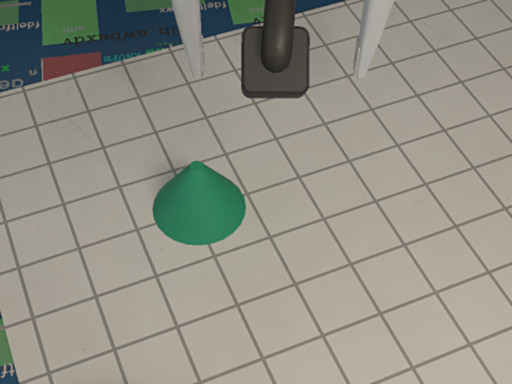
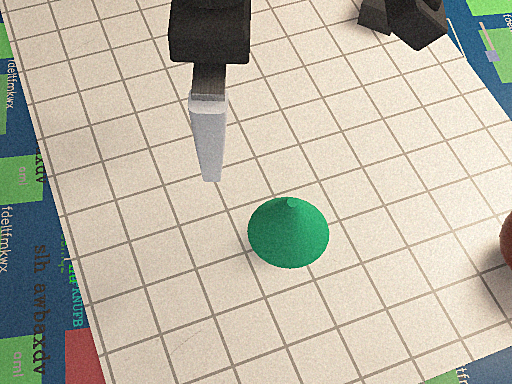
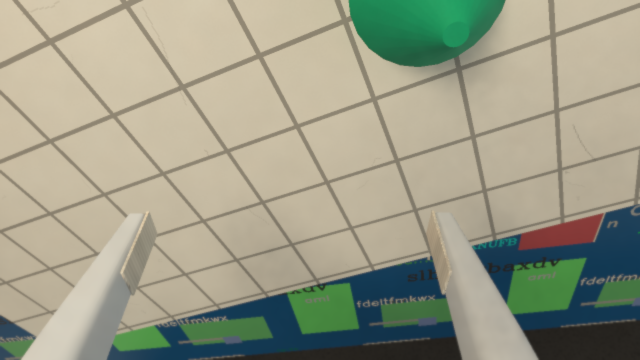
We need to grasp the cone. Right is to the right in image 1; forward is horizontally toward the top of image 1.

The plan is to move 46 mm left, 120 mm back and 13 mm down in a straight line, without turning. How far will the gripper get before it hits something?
All the way
